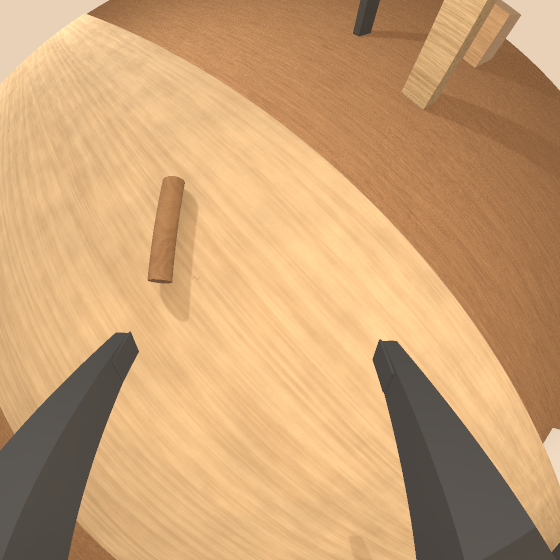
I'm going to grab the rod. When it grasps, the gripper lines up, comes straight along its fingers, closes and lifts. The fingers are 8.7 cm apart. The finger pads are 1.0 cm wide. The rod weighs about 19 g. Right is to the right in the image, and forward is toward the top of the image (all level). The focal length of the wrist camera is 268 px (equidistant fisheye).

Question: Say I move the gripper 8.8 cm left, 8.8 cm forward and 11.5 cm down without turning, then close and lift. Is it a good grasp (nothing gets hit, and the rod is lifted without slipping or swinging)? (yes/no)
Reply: yes

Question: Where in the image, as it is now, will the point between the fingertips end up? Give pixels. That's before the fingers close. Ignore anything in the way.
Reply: (166, 228)

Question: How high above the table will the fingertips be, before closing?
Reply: 0.8 cm
